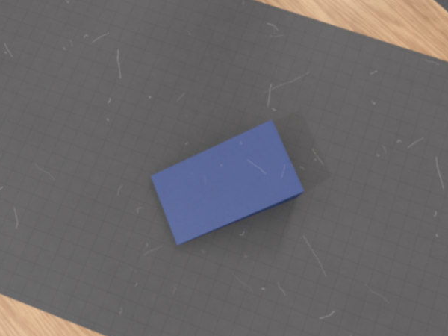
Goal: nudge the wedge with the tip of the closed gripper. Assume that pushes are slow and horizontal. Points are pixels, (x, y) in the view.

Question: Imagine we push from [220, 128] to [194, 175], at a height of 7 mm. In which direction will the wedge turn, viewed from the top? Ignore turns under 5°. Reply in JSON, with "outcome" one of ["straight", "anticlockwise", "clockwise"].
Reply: {"outcome": "anticlockwise"}
